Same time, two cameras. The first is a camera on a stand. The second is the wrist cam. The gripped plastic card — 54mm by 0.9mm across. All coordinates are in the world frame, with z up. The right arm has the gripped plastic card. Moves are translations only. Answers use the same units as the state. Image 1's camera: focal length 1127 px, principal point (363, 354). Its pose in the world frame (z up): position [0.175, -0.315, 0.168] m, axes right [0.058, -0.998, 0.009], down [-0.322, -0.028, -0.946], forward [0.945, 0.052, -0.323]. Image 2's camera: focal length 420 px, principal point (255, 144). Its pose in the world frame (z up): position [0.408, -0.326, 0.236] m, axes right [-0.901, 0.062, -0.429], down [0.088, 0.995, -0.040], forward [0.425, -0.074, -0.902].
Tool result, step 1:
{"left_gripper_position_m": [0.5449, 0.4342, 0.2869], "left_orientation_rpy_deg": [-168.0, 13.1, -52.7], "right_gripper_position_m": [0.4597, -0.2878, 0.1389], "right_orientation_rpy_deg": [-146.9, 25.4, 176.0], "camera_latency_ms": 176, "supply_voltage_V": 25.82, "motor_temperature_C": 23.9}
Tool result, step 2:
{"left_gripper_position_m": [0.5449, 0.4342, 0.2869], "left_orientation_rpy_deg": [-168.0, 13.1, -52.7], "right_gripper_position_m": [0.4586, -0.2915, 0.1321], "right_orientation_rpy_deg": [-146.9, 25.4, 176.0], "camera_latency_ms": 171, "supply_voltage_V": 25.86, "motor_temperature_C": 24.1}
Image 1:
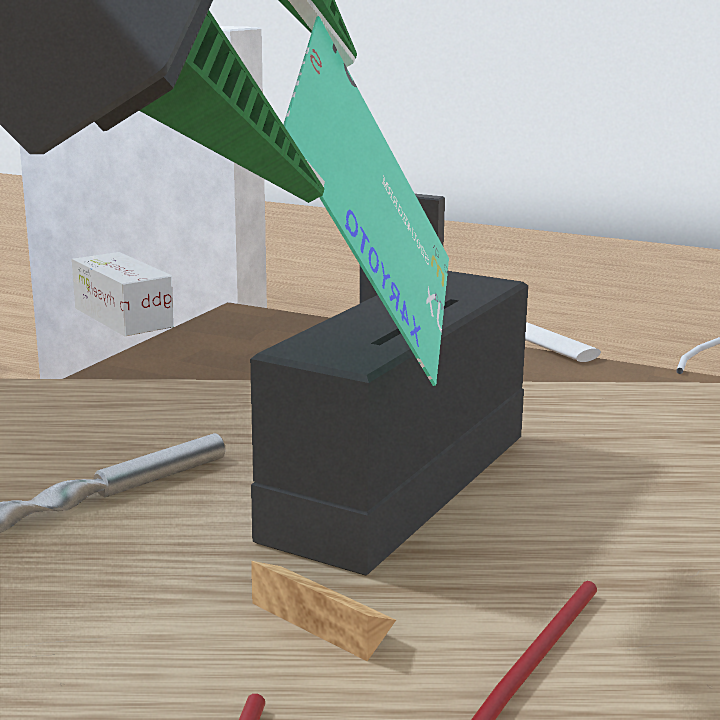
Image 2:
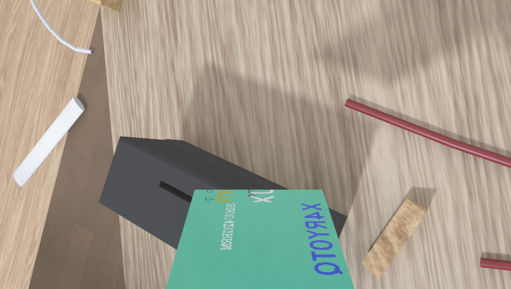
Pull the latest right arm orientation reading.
[-146.9, 25.4, 176.0]

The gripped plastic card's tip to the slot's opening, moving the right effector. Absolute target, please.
[0.4942, -0.2844, 0.1204]

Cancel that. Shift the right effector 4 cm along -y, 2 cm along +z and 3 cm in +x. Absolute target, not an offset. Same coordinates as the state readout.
[0.4886, -0.3315, 0.1521]
